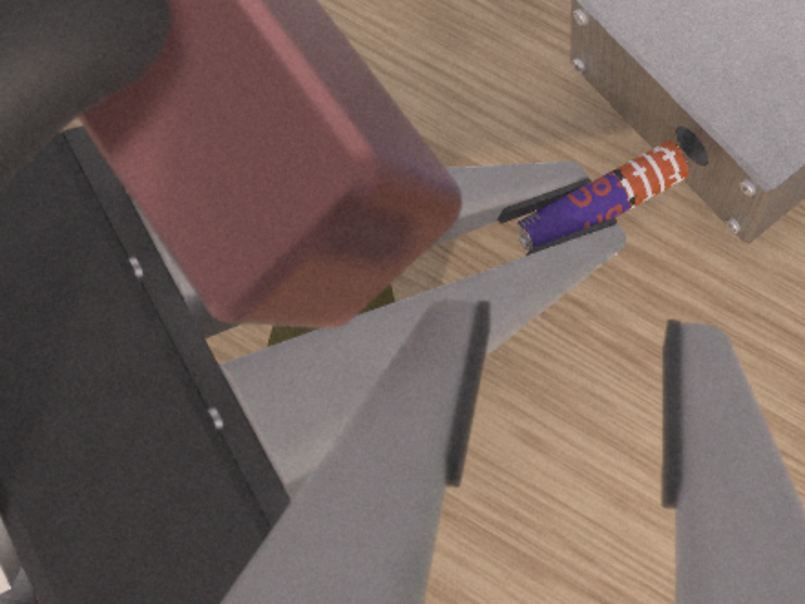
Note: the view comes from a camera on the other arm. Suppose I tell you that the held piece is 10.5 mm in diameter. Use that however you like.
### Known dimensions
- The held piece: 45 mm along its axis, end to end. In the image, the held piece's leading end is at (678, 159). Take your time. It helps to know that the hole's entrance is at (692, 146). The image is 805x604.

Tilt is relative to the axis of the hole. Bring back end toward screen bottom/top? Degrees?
Toward screen bottom, 10°

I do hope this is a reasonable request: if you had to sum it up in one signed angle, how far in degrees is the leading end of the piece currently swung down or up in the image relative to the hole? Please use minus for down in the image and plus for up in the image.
-10°

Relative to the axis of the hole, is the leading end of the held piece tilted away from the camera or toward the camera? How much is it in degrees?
toward, 2°

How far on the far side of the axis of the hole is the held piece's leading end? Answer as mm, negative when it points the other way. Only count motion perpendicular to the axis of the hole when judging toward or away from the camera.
1

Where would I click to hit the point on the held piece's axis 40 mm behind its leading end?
(540, 233)

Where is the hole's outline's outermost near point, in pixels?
(699, 140)

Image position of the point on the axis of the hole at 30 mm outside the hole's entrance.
(601, 218)

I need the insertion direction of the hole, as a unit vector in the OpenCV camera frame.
[0.76, -0.62, 0.17]

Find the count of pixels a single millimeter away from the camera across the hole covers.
1.6

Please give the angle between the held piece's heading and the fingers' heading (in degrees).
21°

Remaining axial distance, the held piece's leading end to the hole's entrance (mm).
5 mm

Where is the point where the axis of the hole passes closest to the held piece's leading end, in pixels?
(678, 157)

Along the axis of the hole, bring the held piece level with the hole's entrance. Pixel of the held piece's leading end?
(691, 148)
